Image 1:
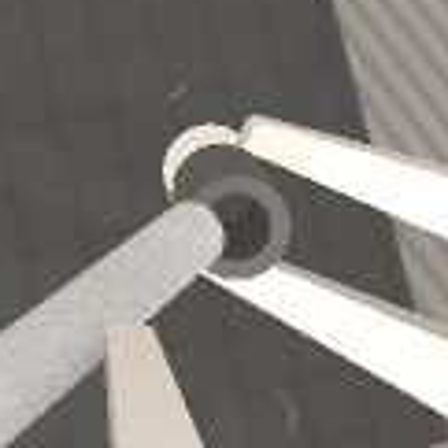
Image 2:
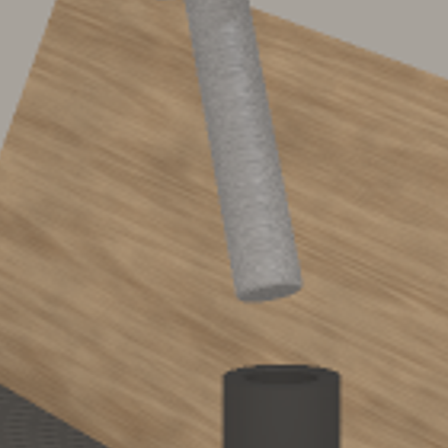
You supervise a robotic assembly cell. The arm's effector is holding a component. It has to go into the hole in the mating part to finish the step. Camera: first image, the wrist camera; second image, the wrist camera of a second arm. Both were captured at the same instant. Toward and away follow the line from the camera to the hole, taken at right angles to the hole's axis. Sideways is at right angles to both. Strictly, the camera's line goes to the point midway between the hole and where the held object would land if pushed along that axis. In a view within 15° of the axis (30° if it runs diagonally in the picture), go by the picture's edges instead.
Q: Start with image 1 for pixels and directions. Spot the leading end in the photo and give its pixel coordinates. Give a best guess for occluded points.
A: (192,234)
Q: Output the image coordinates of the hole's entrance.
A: (237,227)
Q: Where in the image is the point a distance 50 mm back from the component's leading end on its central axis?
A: (42,355)
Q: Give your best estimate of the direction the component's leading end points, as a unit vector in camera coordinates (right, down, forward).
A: [0.40, -0.05, 0.92]
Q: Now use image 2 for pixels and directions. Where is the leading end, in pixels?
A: (270,293)
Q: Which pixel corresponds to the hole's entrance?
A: (281,376)
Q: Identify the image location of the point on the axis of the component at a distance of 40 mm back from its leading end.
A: (219,15)
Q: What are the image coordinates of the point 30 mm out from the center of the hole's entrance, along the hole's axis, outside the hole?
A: (281,135)
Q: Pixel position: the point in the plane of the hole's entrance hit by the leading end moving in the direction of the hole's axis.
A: (270,364)
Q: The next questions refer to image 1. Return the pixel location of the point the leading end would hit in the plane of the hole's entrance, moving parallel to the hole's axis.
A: (186,216)
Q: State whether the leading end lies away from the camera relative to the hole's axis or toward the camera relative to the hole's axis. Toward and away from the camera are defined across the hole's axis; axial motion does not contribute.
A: Toward
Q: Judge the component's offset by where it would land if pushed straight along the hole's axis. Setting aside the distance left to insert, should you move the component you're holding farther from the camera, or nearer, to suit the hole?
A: Farther
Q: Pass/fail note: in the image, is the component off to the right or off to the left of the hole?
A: Off to the left
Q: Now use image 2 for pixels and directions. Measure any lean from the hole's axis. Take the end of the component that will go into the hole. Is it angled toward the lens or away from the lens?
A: Toward the lens
